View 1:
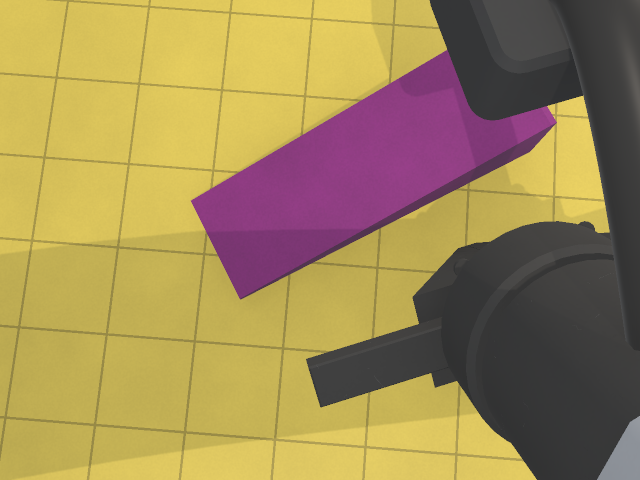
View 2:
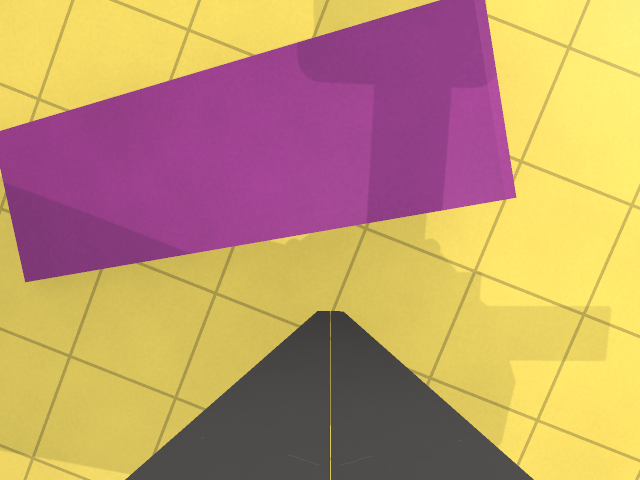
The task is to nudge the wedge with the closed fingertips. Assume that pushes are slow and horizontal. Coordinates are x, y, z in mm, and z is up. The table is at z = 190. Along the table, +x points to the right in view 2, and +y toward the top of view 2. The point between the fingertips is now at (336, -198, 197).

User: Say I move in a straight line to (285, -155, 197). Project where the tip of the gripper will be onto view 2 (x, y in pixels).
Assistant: (123, 145)

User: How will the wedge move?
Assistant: It slides, and turns clockwise by about 25° (seen from above).
